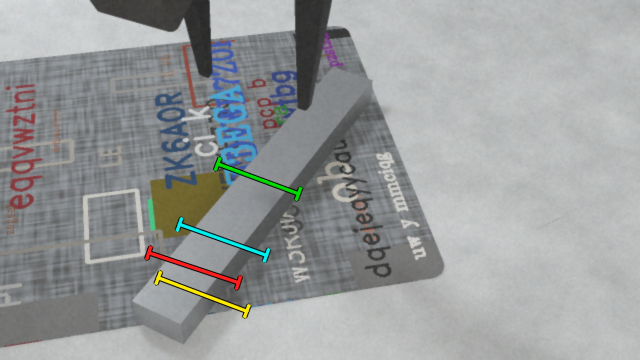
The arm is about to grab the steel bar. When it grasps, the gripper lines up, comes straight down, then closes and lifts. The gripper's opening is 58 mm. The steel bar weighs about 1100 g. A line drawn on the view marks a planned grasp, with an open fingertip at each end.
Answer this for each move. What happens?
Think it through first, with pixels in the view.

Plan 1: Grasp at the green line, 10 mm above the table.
Open fingertips: (217, 163) and (298, 193)
Way in: clear.
The fingers overlap it by 9 mm from their tips.
Width at the pads: 31 mm
Once gripped, the pads press on it head-on.
Weight: about 1100 g
Center of mass: (268, 187), 3 mm horizontally from the middle of where it's gripped
The pads can hold that.
Answer: It's held firmly, and lifts cleanly.
